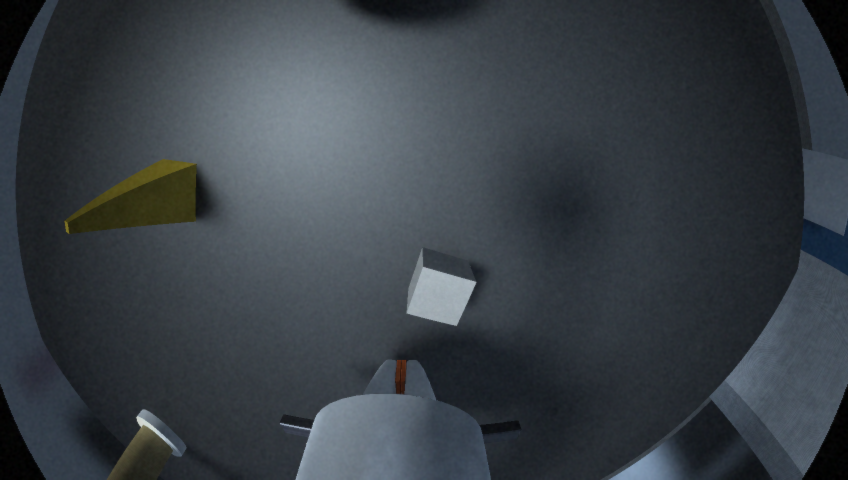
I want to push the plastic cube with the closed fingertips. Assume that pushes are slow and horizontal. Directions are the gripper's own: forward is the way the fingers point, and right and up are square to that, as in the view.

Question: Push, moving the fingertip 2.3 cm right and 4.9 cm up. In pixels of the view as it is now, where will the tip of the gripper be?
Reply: (449, 288)

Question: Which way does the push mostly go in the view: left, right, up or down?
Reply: up

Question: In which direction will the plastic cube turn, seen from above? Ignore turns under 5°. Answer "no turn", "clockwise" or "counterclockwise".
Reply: counterclockwise
